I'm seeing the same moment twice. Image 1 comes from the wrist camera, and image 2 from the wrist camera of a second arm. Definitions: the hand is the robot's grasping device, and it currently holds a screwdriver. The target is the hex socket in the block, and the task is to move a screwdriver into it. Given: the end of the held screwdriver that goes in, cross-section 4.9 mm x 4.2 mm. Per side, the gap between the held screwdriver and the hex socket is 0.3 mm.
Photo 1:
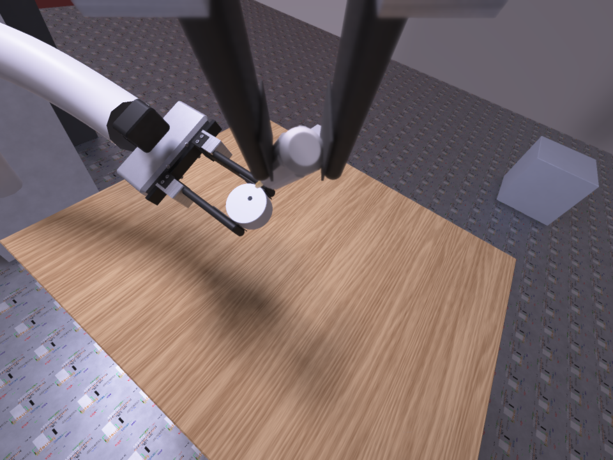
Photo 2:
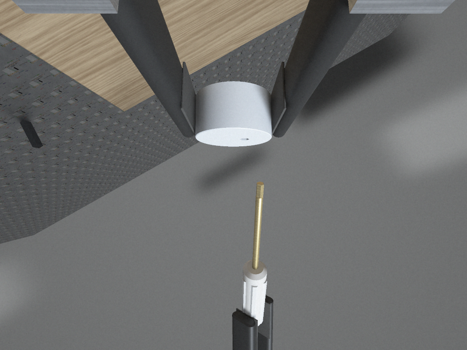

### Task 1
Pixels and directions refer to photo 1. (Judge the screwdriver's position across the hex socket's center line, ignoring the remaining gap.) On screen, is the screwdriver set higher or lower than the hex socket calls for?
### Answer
higher
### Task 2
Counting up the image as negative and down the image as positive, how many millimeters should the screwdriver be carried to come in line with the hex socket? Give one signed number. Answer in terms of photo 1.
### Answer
+1.0 mm
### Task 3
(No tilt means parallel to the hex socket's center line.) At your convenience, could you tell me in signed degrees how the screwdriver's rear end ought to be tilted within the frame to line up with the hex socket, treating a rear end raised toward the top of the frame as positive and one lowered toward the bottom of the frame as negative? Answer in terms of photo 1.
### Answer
+18°
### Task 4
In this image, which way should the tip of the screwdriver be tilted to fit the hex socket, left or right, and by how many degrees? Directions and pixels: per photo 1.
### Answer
Right, 25 degrees
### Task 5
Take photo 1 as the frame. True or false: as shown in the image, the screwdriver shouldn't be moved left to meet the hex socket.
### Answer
False
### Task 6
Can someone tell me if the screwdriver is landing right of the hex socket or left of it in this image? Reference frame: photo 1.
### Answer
It's landing right of it.
